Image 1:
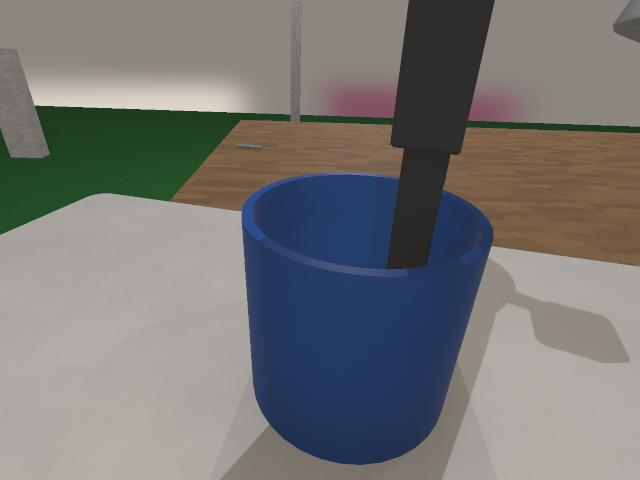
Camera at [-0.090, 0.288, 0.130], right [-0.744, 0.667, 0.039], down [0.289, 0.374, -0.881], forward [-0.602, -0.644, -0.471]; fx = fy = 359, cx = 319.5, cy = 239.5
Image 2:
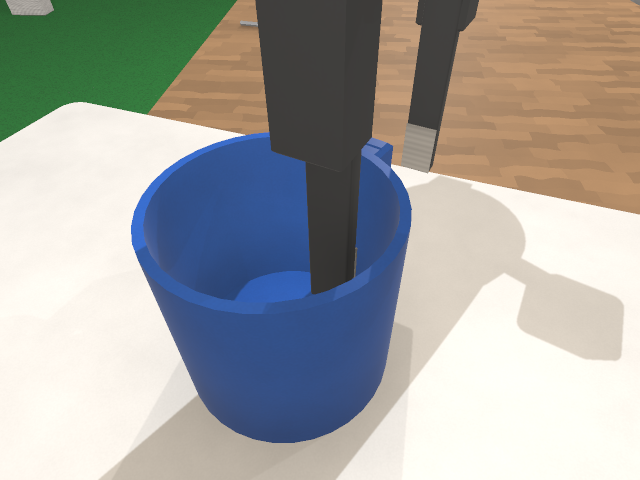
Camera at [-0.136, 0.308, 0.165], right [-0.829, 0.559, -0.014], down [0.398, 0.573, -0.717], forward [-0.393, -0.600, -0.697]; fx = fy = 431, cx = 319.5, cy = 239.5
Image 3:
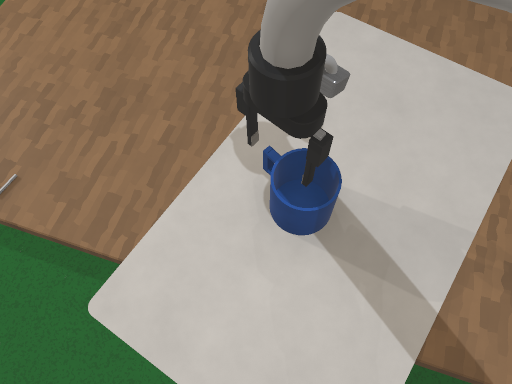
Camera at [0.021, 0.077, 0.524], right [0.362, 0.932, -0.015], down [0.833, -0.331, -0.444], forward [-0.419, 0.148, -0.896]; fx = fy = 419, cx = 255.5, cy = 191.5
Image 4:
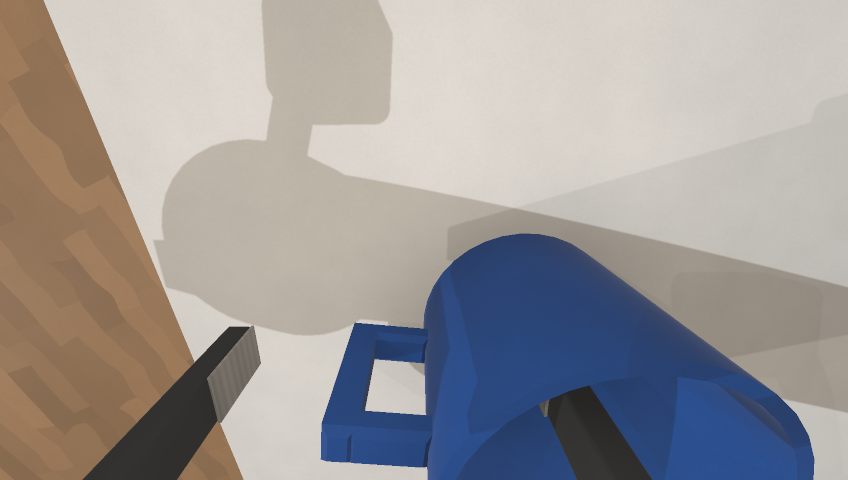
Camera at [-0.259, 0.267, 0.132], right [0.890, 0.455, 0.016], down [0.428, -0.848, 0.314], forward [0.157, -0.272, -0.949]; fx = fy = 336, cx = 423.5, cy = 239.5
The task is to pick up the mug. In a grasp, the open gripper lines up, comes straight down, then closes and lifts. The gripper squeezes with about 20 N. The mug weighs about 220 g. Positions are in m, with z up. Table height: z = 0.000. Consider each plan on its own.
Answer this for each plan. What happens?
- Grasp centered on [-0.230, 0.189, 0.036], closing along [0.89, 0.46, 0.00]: It's held firmly, and lifts cleanly.
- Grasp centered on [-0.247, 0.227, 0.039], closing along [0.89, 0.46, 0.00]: A finger hits the mug on the way in.
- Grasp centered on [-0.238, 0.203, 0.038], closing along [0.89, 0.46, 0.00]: It's held firmly, and lifts cleanly.
